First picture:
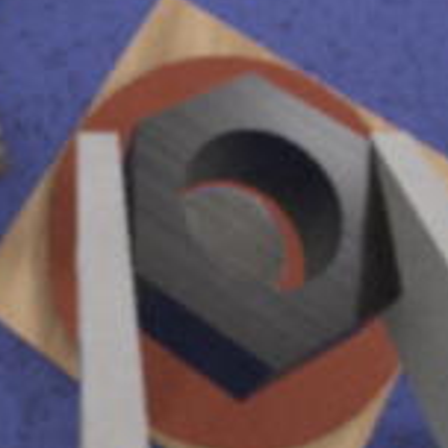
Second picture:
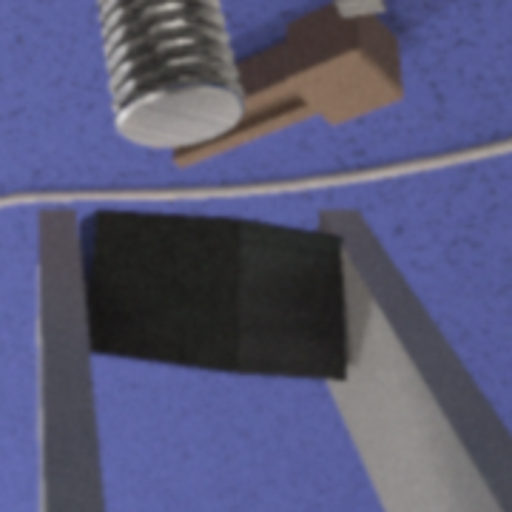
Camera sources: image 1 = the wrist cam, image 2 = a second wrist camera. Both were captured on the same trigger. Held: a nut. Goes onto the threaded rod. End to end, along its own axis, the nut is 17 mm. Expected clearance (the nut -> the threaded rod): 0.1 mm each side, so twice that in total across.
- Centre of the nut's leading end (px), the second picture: (203, 226)

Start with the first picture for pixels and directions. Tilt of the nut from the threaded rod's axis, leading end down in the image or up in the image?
Down

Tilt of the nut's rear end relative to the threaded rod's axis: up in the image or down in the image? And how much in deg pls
Up, 16°
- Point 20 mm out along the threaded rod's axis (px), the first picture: (232, 243)
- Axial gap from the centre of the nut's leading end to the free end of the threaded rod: 16.4 mm
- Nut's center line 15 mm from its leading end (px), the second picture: (199, 344)
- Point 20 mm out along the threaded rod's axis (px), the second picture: (207, 254)
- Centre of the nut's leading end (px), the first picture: (230, 252)

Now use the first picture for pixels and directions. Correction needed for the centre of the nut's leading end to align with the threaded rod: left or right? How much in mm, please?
0.0 mm
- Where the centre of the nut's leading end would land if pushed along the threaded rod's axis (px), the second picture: (181, 117)
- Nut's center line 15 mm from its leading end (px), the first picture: (258, 210)
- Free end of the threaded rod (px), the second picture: (180, 120)

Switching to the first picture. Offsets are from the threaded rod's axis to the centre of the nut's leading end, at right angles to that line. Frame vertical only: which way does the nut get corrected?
Toward the top
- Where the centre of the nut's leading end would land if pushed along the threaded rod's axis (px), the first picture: (222, 257)
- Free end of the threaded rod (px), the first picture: (221, 251)

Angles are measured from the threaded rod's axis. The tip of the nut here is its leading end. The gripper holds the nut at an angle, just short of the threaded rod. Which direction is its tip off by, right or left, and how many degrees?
Left, 10 degrees

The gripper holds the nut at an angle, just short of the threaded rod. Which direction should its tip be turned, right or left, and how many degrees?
Right, 10 degrees

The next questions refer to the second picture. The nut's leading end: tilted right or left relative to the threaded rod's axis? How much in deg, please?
Right, 13°

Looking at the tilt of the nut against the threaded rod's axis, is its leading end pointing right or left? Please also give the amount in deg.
Right, 13°
